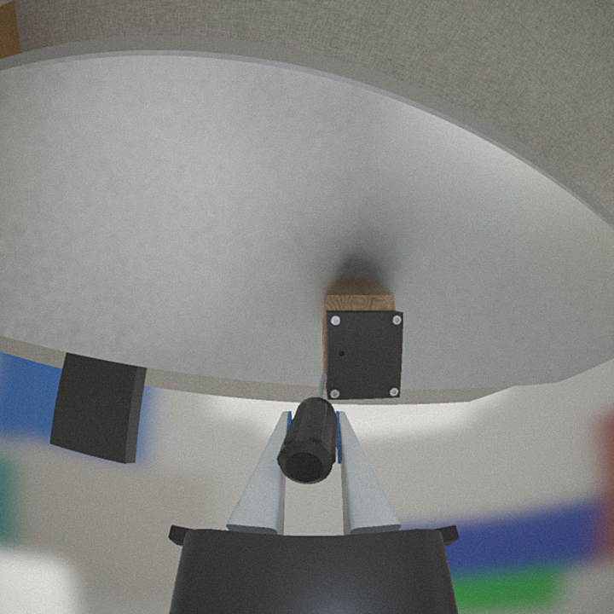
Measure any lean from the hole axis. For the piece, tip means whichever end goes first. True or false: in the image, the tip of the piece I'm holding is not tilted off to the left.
True
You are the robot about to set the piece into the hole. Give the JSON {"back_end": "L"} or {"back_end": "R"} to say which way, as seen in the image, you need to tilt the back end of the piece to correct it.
{"back_end": "R"}
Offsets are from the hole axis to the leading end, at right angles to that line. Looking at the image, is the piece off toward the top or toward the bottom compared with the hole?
It's off toward the bottom of the image.
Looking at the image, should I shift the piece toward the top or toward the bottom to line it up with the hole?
Shift it toward the top of the image.
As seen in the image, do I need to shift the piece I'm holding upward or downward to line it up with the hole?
upward
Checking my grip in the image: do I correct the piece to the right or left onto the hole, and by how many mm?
Right, 13.6 mm
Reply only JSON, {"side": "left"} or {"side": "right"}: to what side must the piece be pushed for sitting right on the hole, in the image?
{"side": "right"}
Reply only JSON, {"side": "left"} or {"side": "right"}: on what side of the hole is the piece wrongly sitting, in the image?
{"side": "left"}
